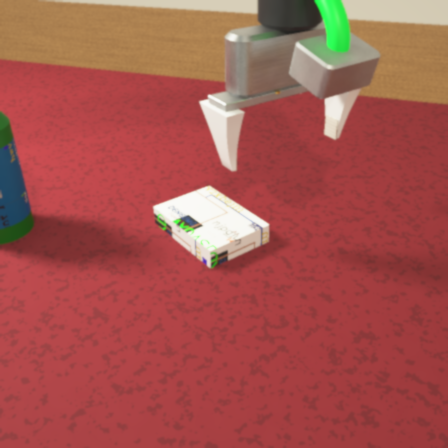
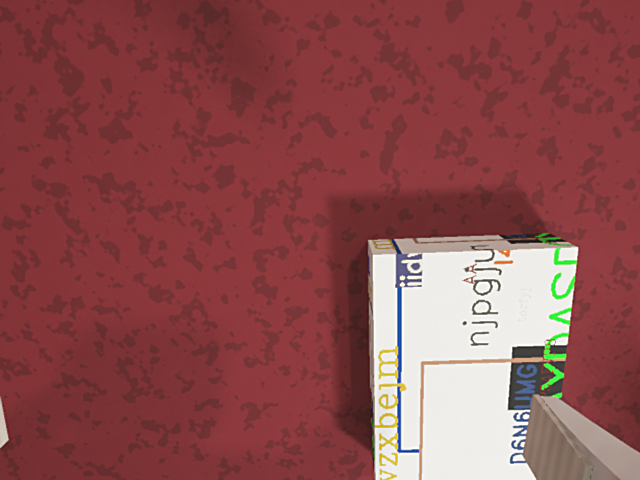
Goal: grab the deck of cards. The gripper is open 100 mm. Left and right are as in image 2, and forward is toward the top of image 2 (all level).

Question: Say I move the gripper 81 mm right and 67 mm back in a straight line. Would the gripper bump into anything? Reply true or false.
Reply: false
